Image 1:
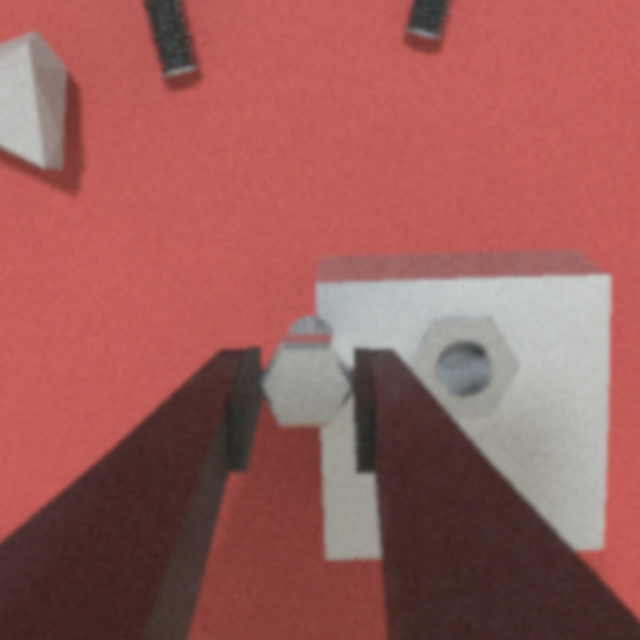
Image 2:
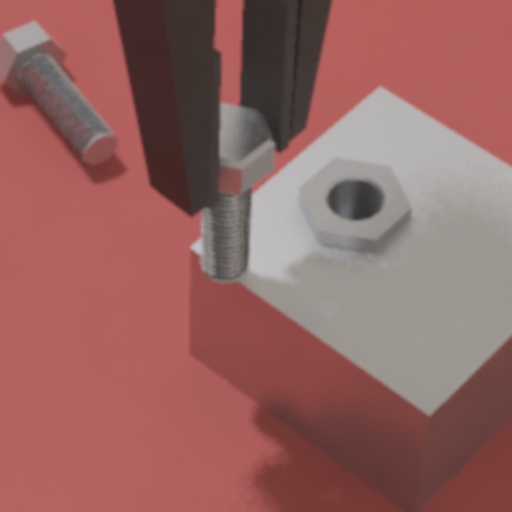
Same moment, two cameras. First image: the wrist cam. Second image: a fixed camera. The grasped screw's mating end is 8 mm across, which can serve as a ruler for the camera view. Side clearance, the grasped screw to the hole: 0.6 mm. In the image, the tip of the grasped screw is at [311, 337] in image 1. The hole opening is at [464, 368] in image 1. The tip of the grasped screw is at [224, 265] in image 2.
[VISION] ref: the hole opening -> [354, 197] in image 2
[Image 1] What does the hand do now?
Shift the grasped screw 26 mm right and 5 mm down in the image. Then guide it straight in.
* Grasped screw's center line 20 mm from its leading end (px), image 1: [308, 365]
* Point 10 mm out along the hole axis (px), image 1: [470, 383]
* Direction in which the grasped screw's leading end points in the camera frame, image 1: [0.05, -0.24, 0.97]
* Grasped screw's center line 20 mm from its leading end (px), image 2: [227, 185]
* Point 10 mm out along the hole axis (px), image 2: [358, 158]
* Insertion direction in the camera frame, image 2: [0.03, 0.66, 0.75]
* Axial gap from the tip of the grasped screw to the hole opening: 0 mm
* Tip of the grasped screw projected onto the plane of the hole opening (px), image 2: [224, 266]
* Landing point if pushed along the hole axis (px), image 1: [311, 337]
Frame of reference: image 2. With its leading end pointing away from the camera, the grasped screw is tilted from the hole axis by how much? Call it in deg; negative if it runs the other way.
0.0
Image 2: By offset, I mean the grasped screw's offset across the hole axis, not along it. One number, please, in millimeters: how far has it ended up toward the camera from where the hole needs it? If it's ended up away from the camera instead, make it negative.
+17 mm
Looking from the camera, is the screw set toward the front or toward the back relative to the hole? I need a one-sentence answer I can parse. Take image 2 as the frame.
It is set toward the front.
